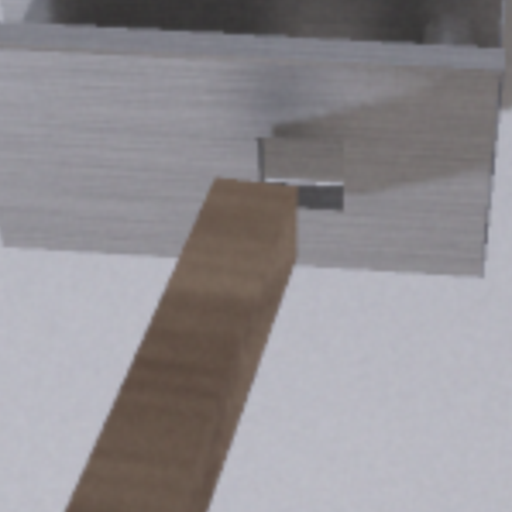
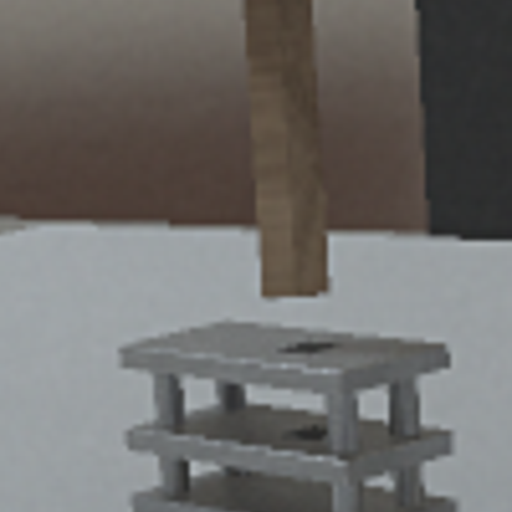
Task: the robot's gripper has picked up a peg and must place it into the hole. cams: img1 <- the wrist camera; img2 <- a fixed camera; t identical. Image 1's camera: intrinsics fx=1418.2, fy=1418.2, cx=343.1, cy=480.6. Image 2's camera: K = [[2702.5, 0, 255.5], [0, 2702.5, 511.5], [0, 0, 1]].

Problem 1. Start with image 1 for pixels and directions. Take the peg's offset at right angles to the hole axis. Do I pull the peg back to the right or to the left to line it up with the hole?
right

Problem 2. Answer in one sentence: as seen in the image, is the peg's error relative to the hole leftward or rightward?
Its error is leftward.

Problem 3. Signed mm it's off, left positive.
3.4 mm

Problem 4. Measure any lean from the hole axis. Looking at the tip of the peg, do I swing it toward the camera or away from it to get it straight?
Toward

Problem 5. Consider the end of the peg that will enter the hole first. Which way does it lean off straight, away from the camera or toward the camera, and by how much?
Away from the camera, 4°

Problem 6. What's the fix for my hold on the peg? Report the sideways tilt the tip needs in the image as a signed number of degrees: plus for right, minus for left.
-6°
